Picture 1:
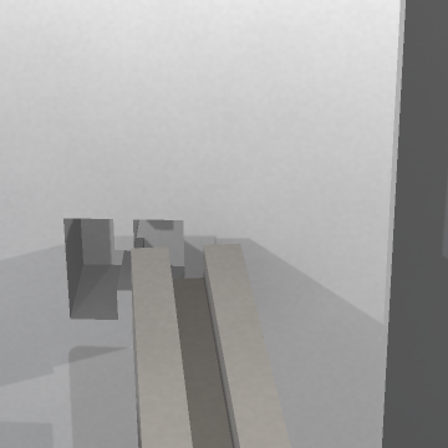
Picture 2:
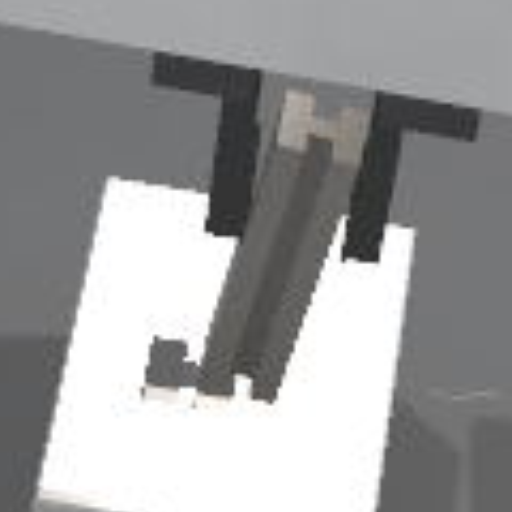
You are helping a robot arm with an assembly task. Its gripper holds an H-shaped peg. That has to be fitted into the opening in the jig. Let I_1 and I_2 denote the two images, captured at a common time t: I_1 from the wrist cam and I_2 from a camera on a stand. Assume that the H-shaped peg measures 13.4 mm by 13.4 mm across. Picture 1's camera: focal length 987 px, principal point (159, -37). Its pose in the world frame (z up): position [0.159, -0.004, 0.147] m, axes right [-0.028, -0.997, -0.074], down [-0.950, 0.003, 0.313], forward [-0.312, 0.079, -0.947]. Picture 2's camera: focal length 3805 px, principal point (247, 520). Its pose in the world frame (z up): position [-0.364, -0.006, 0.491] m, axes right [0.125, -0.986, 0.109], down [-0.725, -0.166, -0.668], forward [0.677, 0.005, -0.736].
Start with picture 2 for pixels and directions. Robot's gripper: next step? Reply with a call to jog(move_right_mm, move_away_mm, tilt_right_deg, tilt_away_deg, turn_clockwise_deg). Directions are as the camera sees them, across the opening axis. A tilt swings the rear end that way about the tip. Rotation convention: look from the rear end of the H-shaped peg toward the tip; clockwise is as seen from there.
jog(-8.0, 0.4, -8, -1, -1)
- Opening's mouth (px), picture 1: (125, 270)
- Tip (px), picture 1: (186, 293)
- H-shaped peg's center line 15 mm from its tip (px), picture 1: (197, 375)
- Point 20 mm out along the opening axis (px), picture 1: (106, 381)
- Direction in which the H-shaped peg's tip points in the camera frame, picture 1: [-0.06, -0.28, 0.96]
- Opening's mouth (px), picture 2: (190, 374)
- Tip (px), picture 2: (240, 366)
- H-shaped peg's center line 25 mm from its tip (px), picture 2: (278, 258)
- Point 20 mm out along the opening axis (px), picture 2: (202, 288)
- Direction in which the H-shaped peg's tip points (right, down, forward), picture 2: [-0.24, 0.66, 0.71]
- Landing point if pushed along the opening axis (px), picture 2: (237, 383)
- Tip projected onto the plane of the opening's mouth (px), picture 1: (187, 273)
